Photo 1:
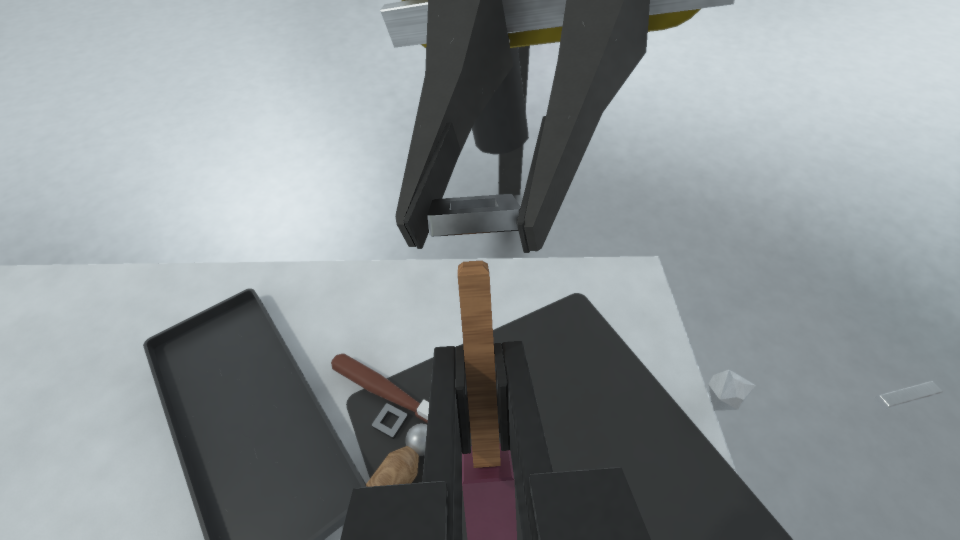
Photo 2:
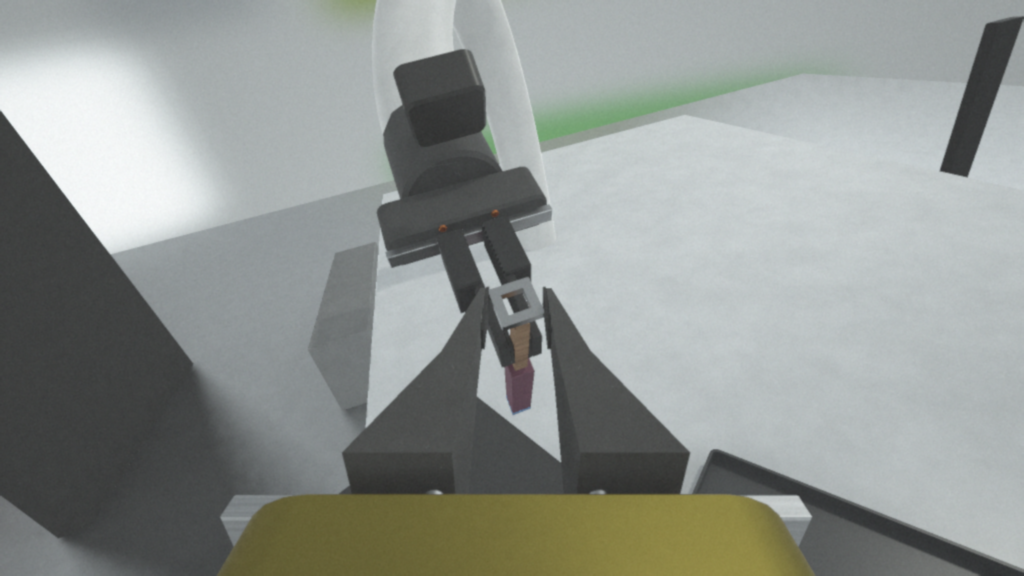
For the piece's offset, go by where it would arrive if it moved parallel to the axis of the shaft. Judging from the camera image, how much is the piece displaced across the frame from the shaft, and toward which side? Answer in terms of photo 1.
1.1 mm toward the right
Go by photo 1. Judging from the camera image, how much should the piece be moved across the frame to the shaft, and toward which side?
1.1 mm toward the left
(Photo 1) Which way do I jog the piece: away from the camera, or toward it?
away
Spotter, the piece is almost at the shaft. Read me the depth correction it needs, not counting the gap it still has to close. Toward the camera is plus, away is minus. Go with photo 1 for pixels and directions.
-2.0 mm
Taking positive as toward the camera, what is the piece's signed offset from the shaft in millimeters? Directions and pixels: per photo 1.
+2.0 mm
